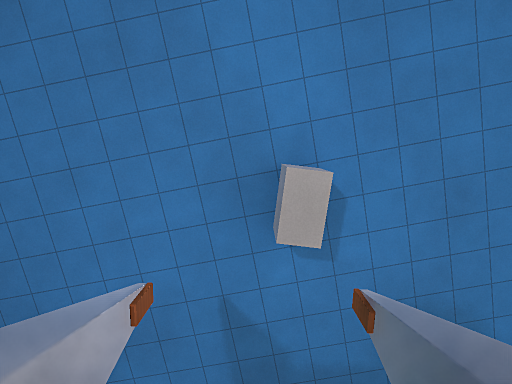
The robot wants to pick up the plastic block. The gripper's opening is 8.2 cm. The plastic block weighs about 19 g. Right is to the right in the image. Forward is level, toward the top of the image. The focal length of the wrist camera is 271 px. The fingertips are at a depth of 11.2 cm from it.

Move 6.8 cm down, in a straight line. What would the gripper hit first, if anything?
The table
